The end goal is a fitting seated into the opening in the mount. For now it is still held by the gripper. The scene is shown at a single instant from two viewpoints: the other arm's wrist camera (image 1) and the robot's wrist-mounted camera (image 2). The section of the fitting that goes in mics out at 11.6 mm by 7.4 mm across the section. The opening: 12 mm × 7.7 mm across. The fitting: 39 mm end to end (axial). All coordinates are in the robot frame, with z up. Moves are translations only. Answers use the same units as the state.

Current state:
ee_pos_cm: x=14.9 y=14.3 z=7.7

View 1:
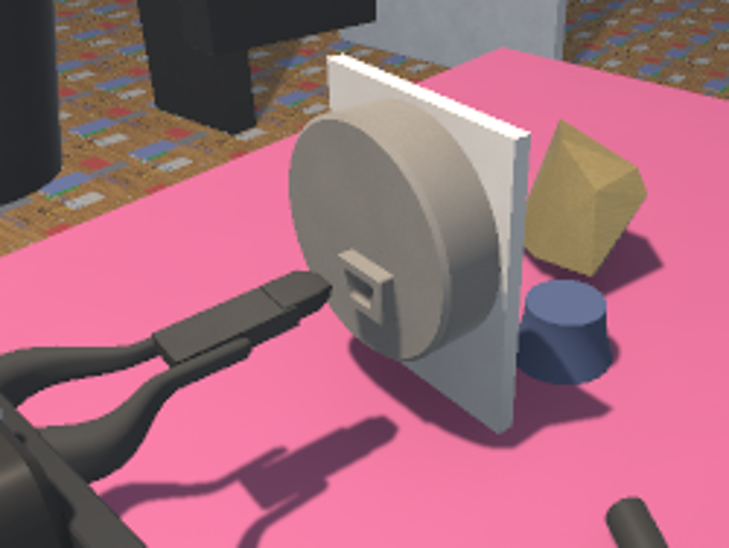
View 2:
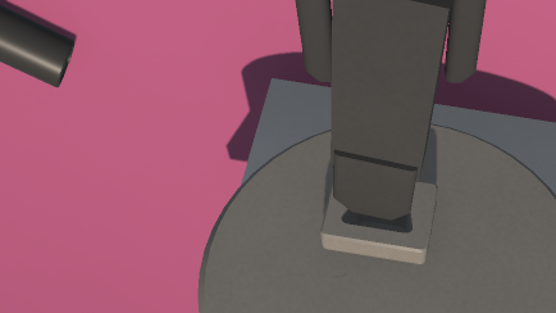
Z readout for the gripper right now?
7.7
